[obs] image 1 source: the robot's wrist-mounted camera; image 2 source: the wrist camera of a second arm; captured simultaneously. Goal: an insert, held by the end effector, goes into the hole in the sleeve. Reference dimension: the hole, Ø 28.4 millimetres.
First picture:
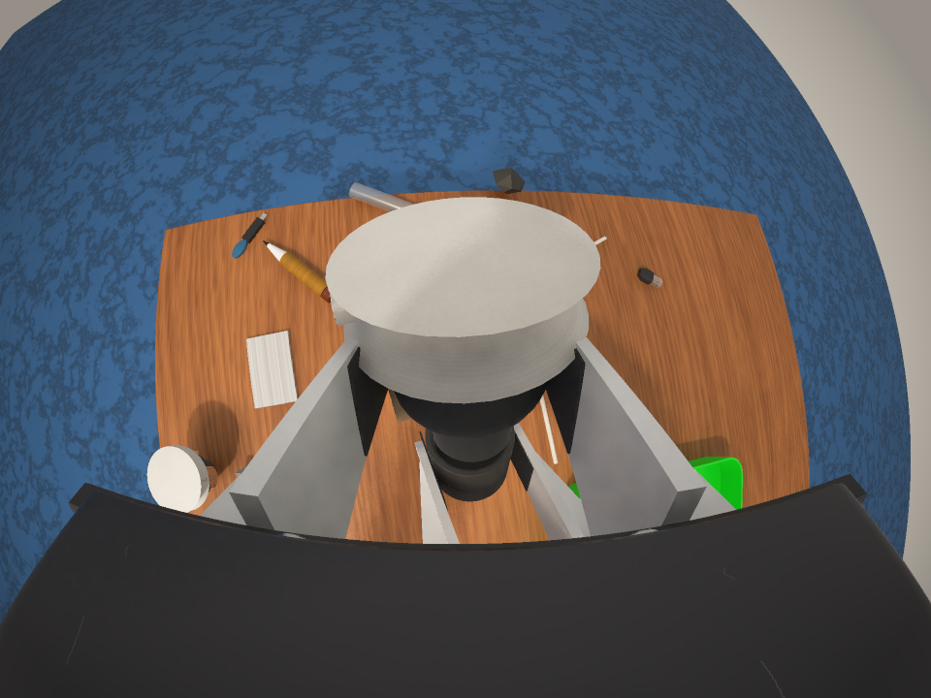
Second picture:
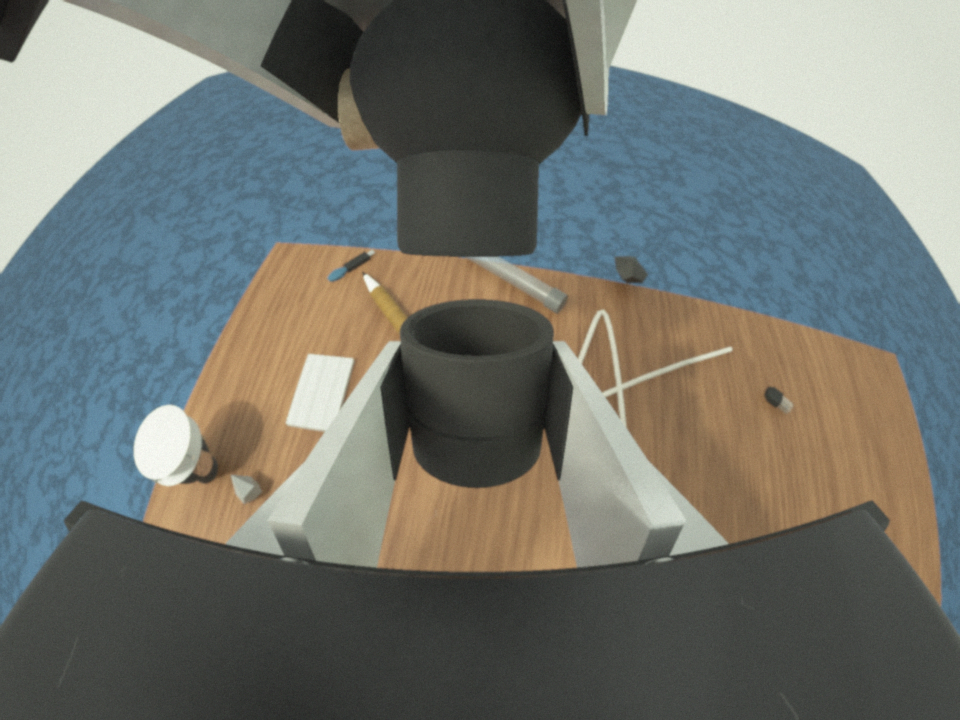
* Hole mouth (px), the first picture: (470, 434)
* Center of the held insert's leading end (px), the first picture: (472, 429)
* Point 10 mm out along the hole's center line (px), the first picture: (470, 421)
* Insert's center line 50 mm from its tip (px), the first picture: (465, 307)
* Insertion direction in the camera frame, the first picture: [0.02, 0.63, 0.78]
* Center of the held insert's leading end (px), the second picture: (466, 250)
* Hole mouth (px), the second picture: (476, 324)
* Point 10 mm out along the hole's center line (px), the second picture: (476, 280)
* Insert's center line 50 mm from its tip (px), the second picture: (470, 11)
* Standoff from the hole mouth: 18 mm
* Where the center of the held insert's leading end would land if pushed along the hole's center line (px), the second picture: (467, 337)
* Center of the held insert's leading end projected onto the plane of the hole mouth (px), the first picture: (471, 451)
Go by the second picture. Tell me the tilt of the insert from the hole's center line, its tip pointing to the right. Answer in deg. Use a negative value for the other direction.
-1
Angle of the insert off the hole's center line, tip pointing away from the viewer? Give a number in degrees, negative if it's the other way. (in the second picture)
-8
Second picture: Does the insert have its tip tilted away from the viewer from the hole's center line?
No
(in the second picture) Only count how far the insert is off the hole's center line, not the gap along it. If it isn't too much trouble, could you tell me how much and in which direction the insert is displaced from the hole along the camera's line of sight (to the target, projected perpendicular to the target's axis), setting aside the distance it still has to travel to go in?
7 mm toward the camera
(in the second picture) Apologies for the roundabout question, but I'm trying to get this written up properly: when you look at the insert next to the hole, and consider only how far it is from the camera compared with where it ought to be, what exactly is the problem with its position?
It's too close to the camera
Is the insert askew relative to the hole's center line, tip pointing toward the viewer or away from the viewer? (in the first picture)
Toward
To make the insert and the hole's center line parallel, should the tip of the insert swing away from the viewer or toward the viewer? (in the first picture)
Away
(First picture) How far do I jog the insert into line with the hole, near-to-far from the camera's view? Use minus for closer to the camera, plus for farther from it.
+7 mm
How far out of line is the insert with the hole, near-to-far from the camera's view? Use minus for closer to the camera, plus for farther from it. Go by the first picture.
-7 mm
